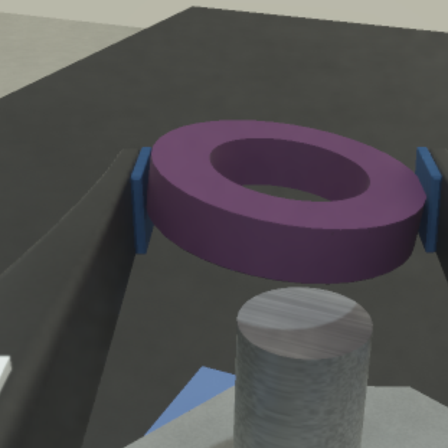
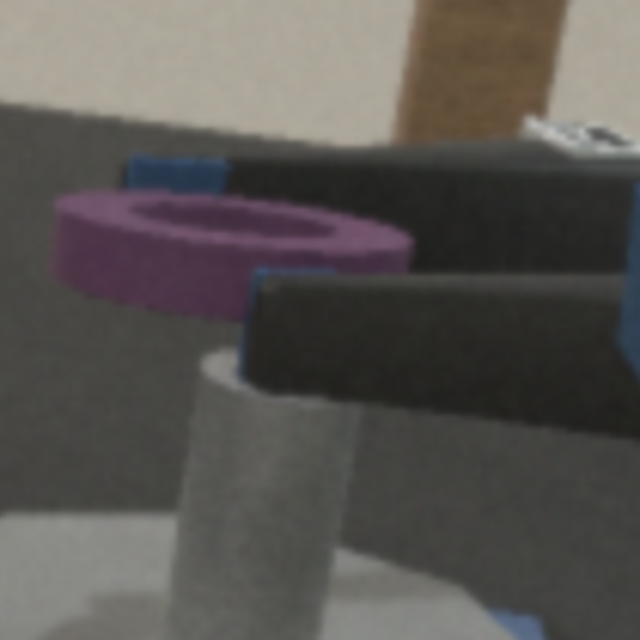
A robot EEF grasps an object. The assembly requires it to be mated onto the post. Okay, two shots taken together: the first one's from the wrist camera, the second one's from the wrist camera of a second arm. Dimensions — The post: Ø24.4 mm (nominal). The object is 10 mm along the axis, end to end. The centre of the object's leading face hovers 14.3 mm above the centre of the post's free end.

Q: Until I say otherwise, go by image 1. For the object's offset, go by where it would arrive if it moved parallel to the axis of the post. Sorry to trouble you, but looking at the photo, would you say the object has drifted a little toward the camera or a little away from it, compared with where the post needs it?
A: away

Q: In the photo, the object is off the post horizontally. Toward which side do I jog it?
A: The right side

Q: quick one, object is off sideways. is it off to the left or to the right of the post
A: to the left
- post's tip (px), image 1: (305, 320)
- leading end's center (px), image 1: (281, 216)
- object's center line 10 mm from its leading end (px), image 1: (290, 167)
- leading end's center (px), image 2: (225, 289)
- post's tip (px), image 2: (283, 375)
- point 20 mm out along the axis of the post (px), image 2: (304, 246)
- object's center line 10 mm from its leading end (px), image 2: (233, 220)
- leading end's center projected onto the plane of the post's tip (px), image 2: (211, 384)
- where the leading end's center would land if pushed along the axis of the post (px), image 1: (278, 283)
